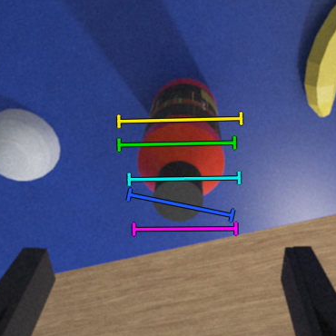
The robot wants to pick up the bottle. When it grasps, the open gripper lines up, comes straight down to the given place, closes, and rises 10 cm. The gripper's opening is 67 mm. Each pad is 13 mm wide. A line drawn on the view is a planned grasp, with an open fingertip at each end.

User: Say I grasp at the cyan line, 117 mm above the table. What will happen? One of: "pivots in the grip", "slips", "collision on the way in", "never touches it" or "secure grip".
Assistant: secure grip
